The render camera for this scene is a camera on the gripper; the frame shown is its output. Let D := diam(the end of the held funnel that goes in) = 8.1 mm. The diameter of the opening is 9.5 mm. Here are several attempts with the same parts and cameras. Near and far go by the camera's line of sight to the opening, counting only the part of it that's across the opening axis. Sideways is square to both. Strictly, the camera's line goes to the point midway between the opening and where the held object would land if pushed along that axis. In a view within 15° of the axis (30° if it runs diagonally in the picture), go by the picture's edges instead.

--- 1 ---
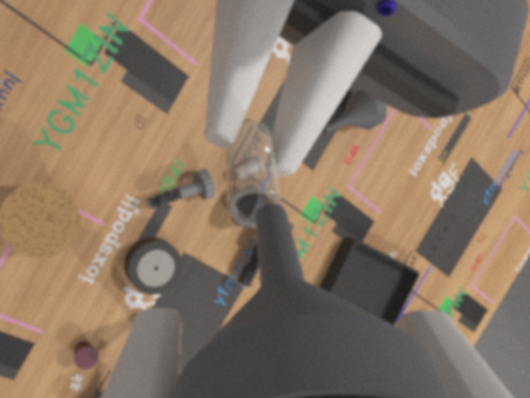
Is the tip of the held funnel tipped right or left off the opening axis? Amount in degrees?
1° left
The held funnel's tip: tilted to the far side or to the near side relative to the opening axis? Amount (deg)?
6° to the far side
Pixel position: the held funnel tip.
(271, 216)
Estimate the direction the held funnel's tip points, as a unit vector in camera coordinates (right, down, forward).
[0.00, -0.65, 0.76]

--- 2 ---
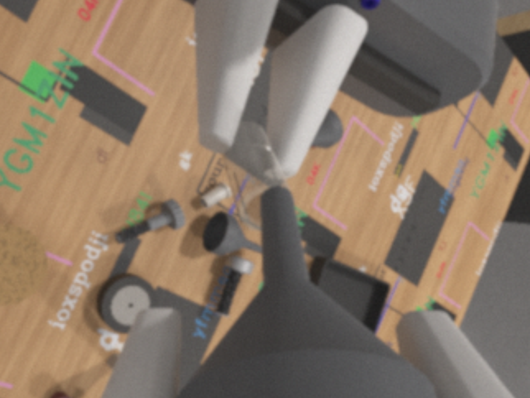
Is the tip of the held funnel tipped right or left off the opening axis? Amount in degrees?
10° right
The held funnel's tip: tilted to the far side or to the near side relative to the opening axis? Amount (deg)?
5° to the near side
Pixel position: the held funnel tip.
(276, 198)
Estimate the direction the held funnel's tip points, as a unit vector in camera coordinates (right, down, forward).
[0.01, -0.77, 0.64]
